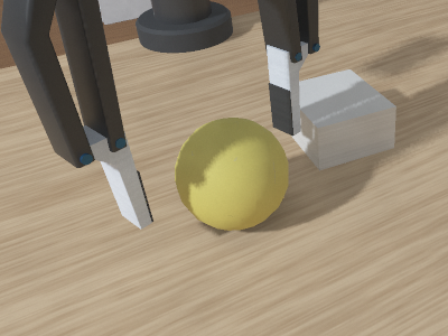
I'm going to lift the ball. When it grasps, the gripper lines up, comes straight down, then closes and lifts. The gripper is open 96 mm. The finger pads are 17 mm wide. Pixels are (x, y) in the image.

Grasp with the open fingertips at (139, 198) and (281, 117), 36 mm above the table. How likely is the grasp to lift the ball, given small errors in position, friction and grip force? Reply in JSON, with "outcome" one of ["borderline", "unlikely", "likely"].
{"outcome": "likely"}
